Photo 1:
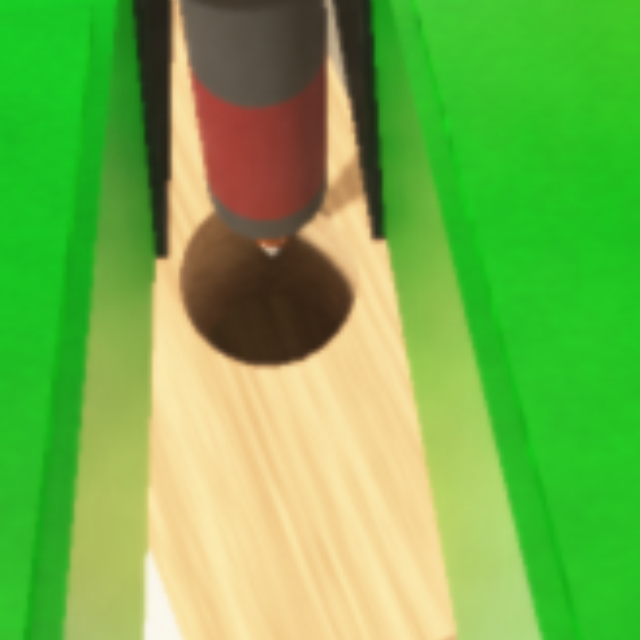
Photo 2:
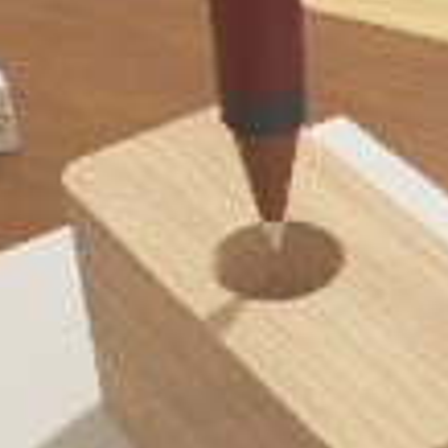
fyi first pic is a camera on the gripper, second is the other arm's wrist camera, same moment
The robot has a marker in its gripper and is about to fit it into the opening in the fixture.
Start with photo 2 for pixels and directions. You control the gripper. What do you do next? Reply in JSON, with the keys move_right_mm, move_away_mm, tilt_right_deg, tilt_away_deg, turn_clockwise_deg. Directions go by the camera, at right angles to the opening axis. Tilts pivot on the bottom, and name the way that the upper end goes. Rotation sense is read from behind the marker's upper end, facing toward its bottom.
{"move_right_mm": 0.2, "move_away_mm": 2.2, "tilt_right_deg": 0, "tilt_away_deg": -1, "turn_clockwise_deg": 0}
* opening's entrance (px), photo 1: (268, 277)
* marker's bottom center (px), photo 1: (272, 247)
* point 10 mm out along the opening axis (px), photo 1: (266, 249)
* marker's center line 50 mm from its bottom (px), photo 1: (259, 84)
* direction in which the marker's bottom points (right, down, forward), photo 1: [0.01, 0.48, 0.88]
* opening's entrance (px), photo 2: (277, 259)
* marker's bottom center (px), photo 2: (275, 247)
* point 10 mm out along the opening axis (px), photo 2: (273, 204)
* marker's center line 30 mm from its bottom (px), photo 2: (260, 66)
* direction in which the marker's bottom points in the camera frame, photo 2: [0.03, 0.74, 0.67]
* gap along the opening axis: 0.0040 m
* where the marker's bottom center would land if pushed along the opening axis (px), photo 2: (276, 268)
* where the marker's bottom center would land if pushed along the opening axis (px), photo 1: (273, 258)
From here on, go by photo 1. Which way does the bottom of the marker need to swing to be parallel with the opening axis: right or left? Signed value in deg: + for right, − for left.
0
